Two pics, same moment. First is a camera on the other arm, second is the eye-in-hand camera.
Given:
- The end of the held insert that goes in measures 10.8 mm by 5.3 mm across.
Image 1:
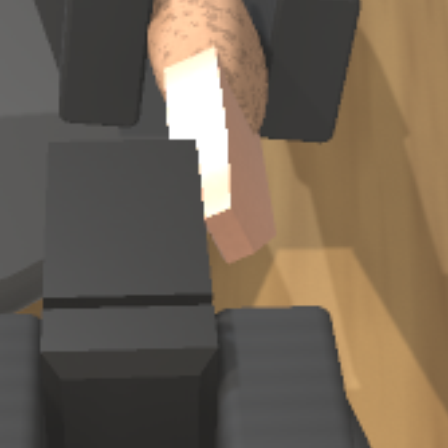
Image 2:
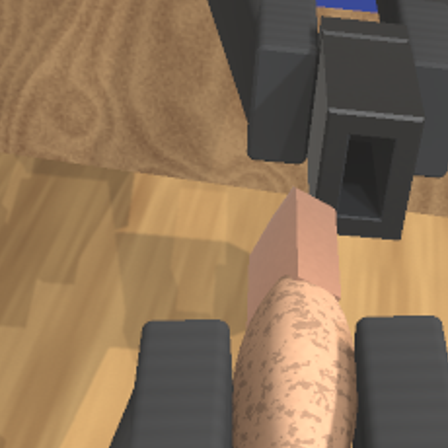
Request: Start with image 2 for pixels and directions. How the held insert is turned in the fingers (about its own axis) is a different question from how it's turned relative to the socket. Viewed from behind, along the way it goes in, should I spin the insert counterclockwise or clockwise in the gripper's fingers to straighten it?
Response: counterclockwise
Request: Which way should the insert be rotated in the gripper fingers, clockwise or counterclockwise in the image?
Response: Counterclockwise
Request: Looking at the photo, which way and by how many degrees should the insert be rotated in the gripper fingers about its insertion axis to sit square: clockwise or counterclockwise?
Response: counterclockwise, 32°
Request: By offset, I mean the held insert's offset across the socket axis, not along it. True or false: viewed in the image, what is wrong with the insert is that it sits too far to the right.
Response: False
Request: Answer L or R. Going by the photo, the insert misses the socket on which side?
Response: L
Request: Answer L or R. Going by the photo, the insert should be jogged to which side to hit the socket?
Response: R
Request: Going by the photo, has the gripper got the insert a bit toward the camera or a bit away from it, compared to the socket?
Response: A bit away from the camera, 1.3 mm.
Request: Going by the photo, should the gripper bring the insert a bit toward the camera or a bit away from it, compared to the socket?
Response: A bit toward the camera, 1.3 mm.
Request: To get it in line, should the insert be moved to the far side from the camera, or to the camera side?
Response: To the camera side, 1.3 mm.
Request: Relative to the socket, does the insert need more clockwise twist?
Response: No.
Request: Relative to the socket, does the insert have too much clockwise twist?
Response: Yes.
